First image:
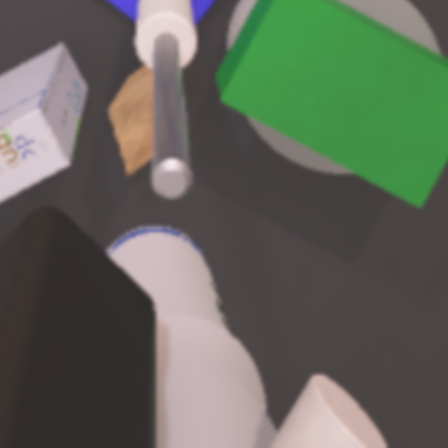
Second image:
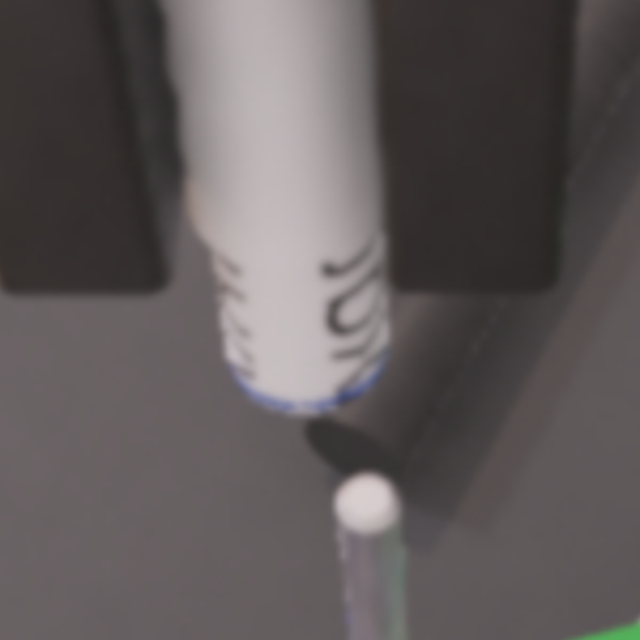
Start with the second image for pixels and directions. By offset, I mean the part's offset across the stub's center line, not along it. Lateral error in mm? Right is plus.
-3 mm
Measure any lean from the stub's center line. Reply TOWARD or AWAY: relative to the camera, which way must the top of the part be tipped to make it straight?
TOWARD
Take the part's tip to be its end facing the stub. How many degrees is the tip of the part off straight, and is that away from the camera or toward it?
9.8°, toward the camera
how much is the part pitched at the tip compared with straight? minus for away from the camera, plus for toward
+9.8°
